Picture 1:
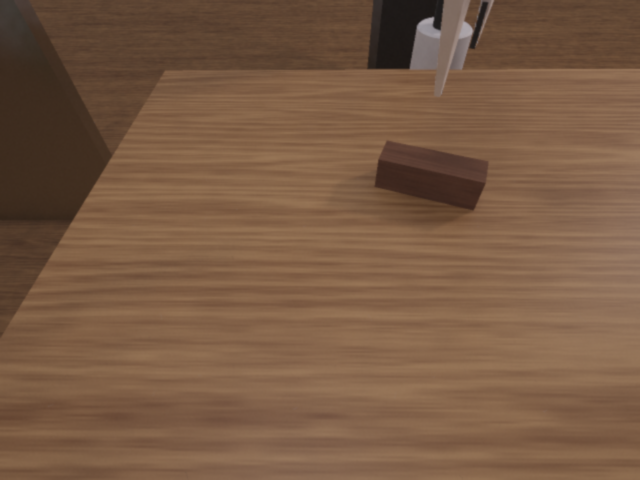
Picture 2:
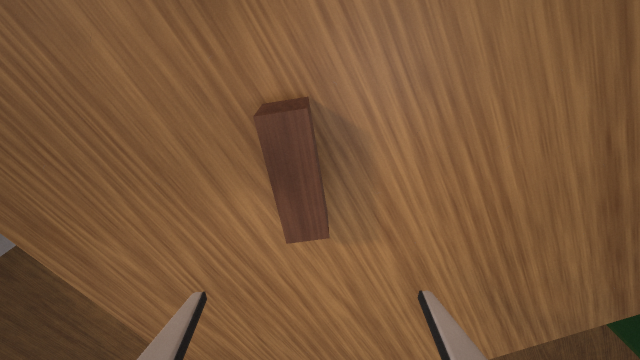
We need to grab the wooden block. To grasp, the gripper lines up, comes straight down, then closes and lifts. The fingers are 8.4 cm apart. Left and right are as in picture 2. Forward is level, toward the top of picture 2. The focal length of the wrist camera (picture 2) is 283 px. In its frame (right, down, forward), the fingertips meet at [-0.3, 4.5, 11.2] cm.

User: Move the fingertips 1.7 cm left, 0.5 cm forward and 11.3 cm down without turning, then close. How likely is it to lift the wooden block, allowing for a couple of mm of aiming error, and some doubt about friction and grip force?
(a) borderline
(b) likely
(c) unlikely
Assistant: b

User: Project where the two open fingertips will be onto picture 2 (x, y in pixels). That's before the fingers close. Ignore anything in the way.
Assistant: [234, 164] and [347, 165]
